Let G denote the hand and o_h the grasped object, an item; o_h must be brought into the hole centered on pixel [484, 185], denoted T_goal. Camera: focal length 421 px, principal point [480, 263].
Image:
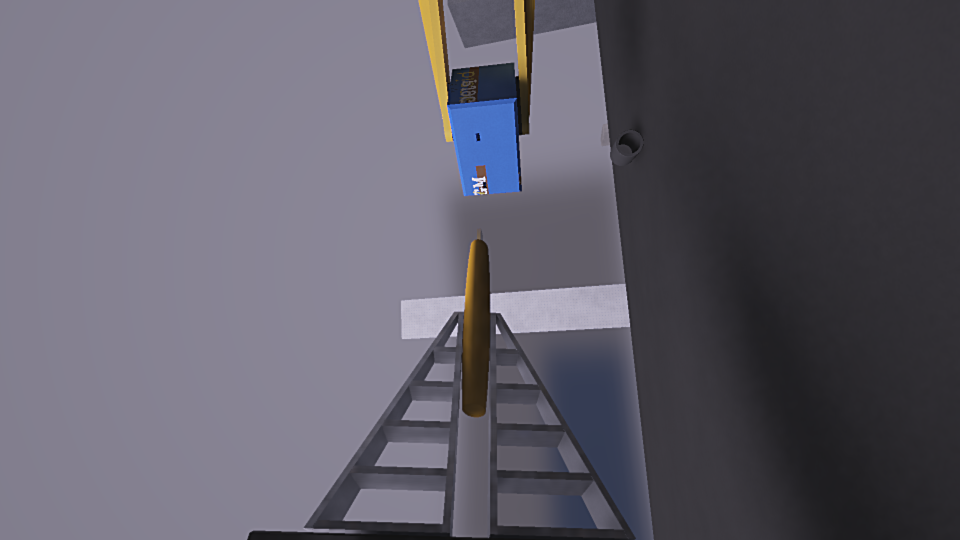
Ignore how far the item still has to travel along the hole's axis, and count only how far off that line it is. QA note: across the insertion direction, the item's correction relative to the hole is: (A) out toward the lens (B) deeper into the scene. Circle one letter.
B

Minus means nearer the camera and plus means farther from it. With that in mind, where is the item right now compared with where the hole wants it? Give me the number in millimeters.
-25.7 mm

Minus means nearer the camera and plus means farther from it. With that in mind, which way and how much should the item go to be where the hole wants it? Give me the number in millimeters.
+25.7 mm

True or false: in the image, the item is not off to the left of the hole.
False
